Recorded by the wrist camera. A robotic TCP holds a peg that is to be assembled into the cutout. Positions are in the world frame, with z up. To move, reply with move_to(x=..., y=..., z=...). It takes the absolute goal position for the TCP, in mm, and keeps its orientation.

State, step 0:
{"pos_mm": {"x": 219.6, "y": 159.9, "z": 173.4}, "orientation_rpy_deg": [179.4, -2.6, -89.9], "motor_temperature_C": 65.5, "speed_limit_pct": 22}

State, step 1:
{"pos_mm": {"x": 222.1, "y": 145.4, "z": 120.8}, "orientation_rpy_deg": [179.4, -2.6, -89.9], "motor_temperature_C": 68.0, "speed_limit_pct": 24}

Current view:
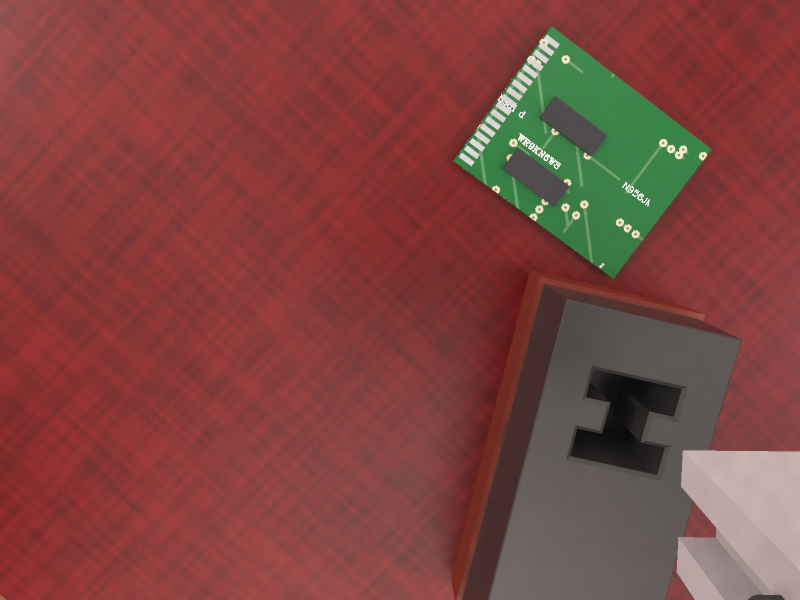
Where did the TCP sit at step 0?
{"x": 219.6, "y": 159.9, "z": 173.4}
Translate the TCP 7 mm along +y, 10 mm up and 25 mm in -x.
move_to(x=197.1, y=152.4, z=130.8)
